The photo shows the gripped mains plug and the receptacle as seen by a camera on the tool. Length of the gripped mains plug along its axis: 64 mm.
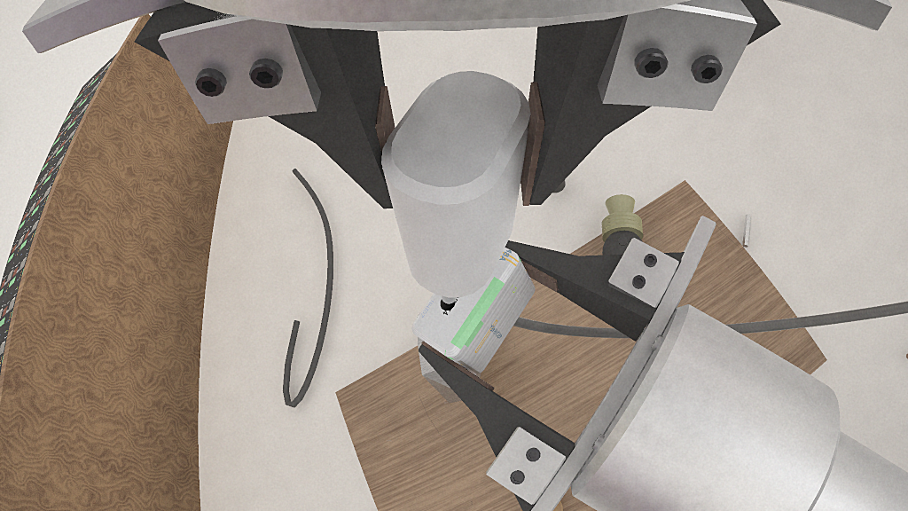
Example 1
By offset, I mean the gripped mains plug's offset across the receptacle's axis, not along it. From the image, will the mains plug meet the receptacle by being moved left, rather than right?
Yes
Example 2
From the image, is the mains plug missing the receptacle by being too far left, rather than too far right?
No
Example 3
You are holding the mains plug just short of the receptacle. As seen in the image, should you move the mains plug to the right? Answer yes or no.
No
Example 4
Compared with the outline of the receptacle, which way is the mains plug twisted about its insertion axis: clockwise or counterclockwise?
It's twisted counterclockwise.
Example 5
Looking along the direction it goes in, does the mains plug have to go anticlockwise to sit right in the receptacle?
No
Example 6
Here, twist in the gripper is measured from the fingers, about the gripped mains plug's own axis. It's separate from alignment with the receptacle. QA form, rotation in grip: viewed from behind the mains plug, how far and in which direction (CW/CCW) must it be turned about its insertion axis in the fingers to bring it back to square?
26° CCW
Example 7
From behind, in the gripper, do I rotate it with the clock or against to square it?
against
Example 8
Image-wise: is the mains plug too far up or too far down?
Too far down
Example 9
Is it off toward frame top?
No
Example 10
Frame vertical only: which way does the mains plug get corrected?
Toward the top
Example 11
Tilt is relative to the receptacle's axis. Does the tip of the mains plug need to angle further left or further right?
Further right
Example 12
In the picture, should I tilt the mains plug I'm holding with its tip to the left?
No
